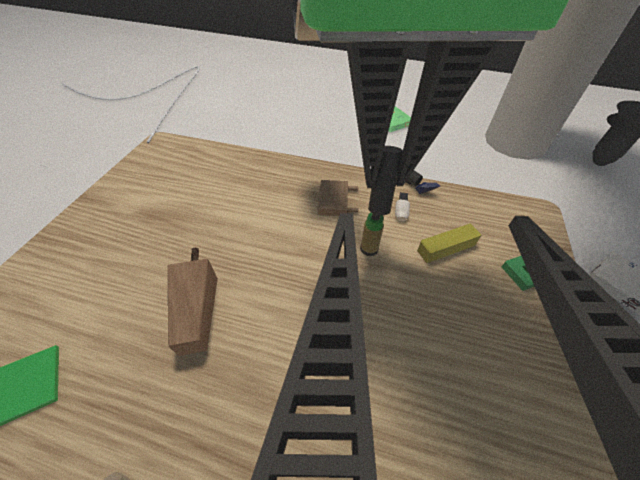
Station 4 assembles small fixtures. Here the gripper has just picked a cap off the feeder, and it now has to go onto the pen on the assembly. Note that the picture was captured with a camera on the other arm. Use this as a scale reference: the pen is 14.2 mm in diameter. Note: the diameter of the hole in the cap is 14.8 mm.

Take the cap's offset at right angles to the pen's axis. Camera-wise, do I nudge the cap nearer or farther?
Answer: farther
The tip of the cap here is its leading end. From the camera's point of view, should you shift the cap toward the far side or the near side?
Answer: The far side
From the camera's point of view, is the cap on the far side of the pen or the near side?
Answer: The near side
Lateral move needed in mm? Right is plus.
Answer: -1.6 mm
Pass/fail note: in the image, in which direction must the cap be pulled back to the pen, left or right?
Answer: Left
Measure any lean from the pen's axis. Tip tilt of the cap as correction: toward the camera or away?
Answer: As correction, the tip should be tilted 19.1° away from the camera.
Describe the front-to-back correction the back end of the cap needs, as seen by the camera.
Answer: Leaning toward the camera
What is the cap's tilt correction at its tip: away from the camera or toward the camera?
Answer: The tip needs 19.1° away from the camera.
